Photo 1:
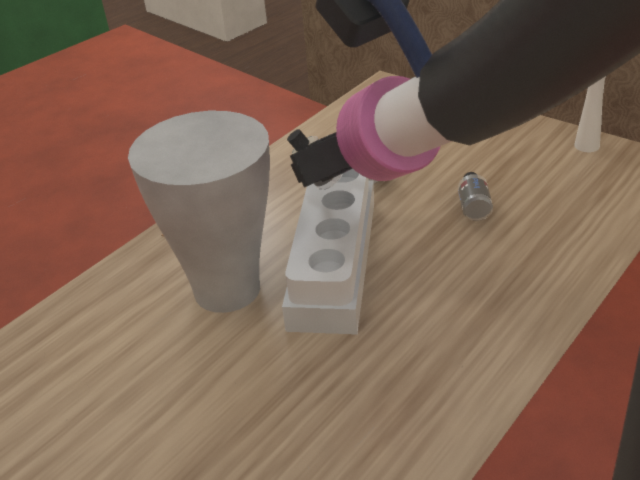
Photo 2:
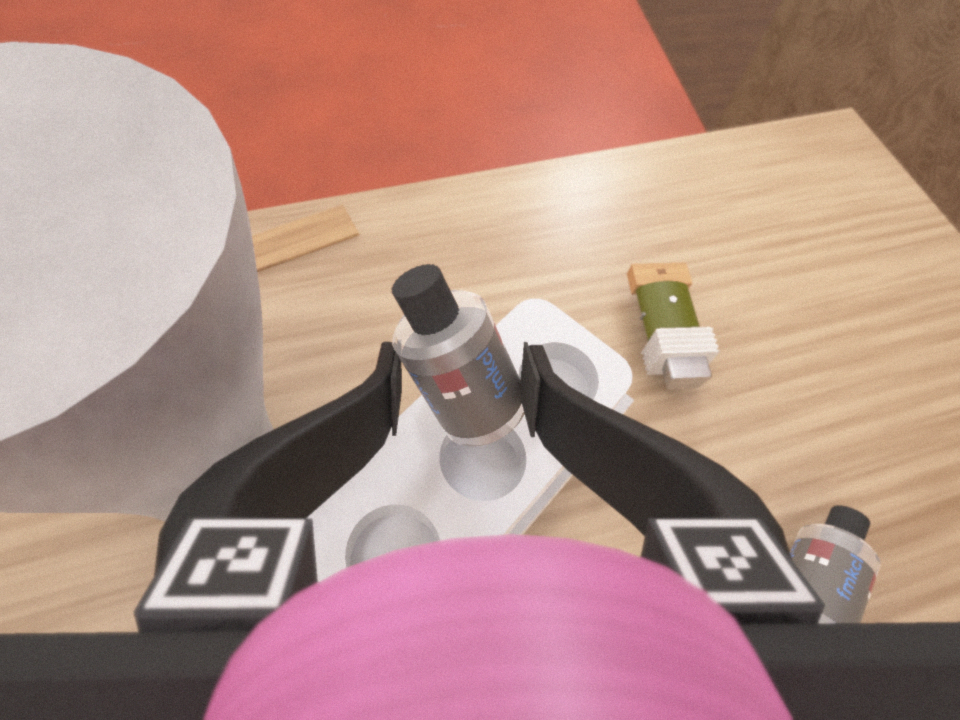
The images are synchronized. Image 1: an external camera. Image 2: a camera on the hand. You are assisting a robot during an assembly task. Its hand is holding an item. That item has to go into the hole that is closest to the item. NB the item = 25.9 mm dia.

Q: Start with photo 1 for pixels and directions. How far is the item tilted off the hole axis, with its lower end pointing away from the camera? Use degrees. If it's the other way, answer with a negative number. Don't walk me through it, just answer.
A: -4

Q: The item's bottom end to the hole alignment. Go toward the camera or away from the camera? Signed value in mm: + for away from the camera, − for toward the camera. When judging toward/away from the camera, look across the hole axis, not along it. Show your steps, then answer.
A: Photo 1: lower end at (331, 179), hole at (338, 199)
Photo 2: lower end at (487, 414), hole at (483, 457)
Let g be the gap along the axis, d the offset away from photo 1's camera, and s the offset to the right in photo 1
s ≈ -4.1 mm
In photo 1 it looks 16.6 mm out along the axis: 0.82 g + 0.58 d = 16.6
In photo 2 it looks 12.1 mm out along the axis: 0.32 g + 0.89 d - 0.31 s = 12.1
Solving: g = 15.6 mm, d = 6.6 mm
So: -6.6

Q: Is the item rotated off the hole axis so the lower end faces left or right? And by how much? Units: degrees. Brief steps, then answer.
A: Lower end at (331, 179)
30 mm back along its center line: (308, 152)
If it were straight, that would be at (328, 147)
The difference has a component of 20.5 px left
At about 1.28 px/mm, that's 20.5 / 1.28 = 16.0 mm
Its tail end leans asin(16.0 / 30) = 32° that way, so its lower end points right
So: right, 32 degrees
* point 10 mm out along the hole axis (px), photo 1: (337, 189)
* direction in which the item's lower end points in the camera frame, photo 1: [0.60, 0.66, 0.46]
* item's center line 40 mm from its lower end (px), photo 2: (431, 310)
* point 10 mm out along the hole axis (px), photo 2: (485, 446)
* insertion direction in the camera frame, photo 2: [-0.07, 0.48, 0.88]
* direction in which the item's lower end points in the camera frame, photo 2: [0.36, 0.71, 0.60]
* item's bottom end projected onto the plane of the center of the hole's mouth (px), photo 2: (482, 434)
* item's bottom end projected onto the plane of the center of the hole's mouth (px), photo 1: (332, 195)
